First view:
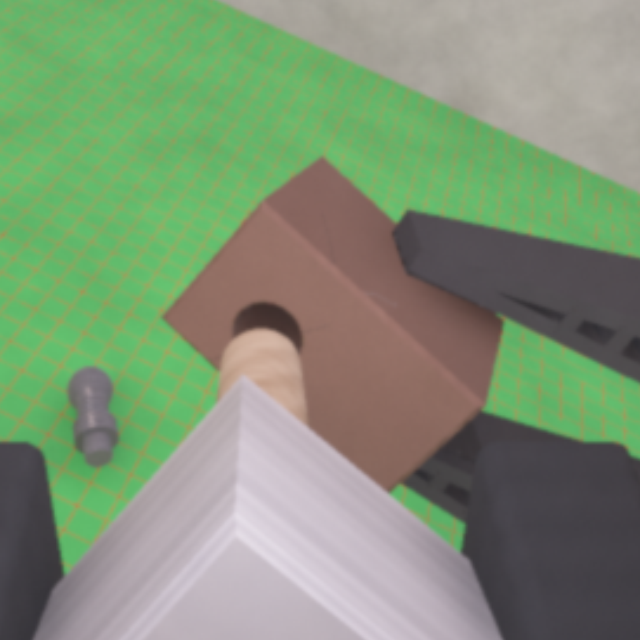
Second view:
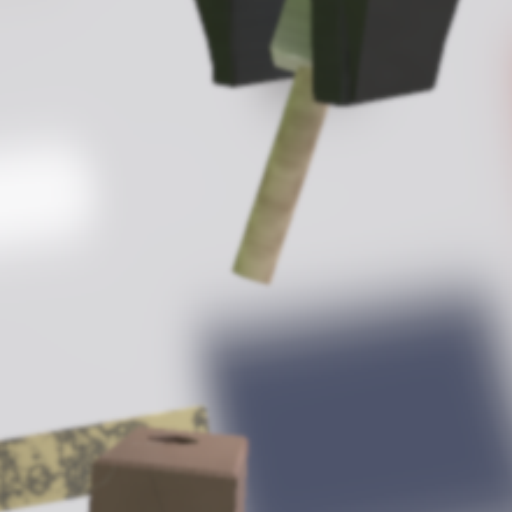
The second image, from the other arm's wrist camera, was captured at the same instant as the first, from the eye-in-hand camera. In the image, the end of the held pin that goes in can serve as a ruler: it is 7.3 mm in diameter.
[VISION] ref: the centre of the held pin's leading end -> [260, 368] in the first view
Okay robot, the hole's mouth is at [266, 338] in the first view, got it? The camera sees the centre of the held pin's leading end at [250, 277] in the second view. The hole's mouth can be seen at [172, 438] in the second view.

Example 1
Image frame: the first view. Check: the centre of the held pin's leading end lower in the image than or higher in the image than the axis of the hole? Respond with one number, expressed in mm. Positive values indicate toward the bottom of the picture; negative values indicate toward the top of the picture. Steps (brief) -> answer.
Tip at [260, 368], hole at [266, 338]
Gap along the axis ≈ 29.0 mm
Pushed straight in, it lands at [334, 276]
Its miss has a component of 68.9 px toward the top of the picture
Scale that way ≈ 7.85 px/mm
Offset = 68.9 / 7.85 = 8.8 mm
Answer: -8.8
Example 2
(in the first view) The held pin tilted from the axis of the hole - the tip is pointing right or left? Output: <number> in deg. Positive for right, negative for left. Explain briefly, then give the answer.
Tip at [260, 368]
30 mm back along its center line: [260, 517]
If it were straight, that would be at [119, 545]
The difference has a component of 135.0 px right
At about 15.1 px/mm, that's 135.0 / 15.1 = 8.9 mm
Its back end leans asin(8.9 / 30) = 17° that way, so its tip points left
Answer: -17
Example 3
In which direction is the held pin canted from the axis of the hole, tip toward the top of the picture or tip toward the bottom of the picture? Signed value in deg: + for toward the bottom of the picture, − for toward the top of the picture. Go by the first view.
5
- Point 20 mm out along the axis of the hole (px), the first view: [209, 404]
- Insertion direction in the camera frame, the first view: [0.30, -0.22, 0.93]
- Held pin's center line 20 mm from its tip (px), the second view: [286, 170]
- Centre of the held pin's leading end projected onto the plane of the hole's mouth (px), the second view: [241, 446]
